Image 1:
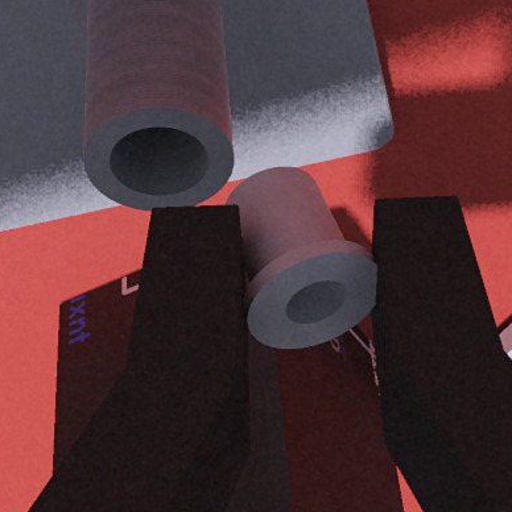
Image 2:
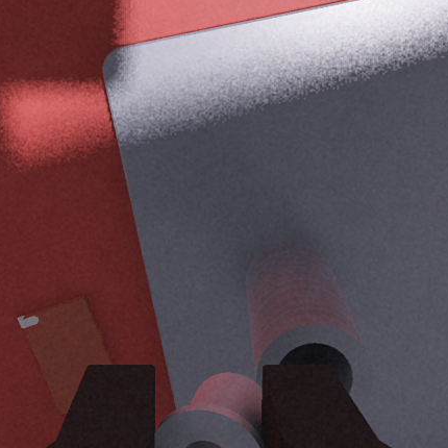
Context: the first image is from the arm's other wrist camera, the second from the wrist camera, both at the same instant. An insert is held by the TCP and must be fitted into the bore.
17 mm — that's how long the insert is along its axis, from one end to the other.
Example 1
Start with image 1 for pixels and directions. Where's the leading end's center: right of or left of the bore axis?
Right

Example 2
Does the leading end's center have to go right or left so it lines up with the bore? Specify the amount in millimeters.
Left, 13.7 mm

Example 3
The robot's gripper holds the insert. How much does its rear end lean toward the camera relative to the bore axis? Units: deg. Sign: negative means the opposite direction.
1.4

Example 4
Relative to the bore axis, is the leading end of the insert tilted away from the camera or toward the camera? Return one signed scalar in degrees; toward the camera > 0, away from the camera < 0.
-1.4

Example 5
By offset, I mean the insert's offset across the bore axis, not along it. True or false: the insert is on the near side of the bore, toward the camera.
True

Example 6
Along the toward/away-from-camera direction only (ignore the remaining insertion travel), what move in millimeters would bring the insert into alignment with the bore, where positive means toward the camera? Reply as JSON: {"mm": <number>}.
{"mm": -1.4}

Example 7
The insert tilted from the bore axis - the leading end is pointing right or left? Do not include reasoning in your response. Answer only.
Left

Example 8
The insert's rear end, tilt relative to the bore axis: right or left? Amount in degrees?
Right, 13.5°
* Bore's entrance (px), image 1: (159, 162)
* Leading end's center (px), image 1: (271, 203)
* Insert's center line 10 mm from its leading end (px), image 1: (297, 260)
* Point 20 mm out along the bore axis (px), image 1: (163, 282)
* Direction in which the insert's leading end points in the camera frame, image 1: [-0.37, -0.73, 0.58]
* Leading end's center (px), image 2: (232, 409)
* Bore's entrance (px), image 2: (314, 378)
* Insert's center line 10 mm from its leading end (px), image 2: (217, 440)
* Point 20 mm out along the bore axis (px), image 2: (329, 438)
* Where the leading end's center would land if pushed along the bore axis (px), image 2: (231, 382)
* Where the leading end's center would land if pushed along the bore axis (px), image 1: (265, 149)
